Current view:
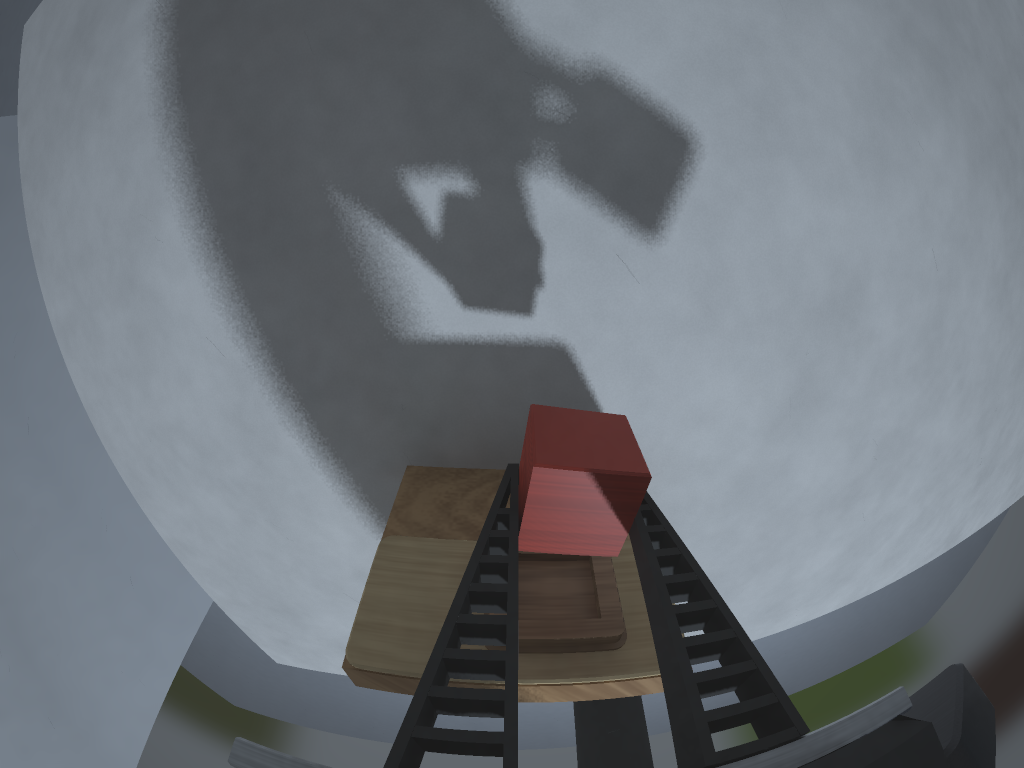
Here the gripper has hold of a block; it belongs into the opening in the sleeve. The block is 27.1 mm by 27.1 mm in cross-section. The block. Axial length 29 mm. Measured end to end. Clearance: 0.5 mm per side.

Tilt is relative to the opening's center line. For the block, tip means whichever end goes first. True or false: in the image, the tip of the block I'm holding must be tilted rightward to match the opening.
True

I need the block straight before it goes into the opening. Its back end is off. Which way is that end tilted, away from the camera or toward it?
Away from the camera.
